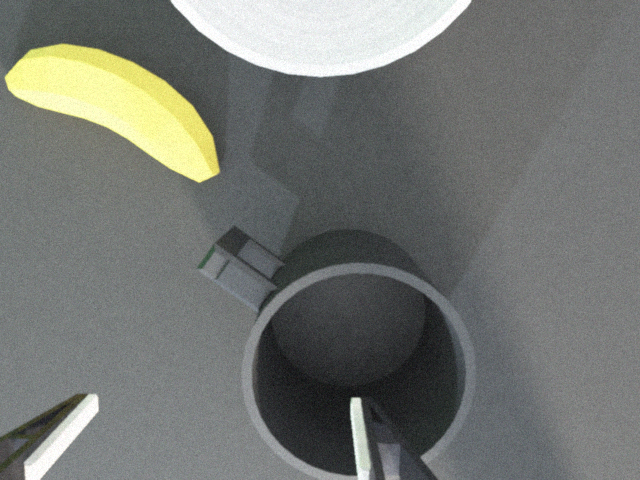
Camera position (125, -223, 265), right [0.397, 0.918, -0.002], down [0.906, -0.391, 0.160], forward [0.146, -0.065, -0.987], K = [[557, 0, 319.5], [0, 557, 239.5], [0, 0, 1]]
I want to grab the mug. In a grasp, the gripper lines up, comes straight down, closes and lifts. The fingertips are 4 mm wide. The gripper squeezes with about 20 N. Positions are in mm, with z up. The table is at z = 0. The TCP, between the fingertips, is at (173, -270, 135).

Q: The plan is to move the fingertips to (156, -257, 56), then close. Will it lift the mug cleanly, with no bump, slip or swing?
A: No

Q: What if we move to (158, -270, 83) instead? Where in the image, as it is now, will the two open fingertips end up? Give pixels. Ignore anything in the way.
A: (138, 294) and (325, 296)
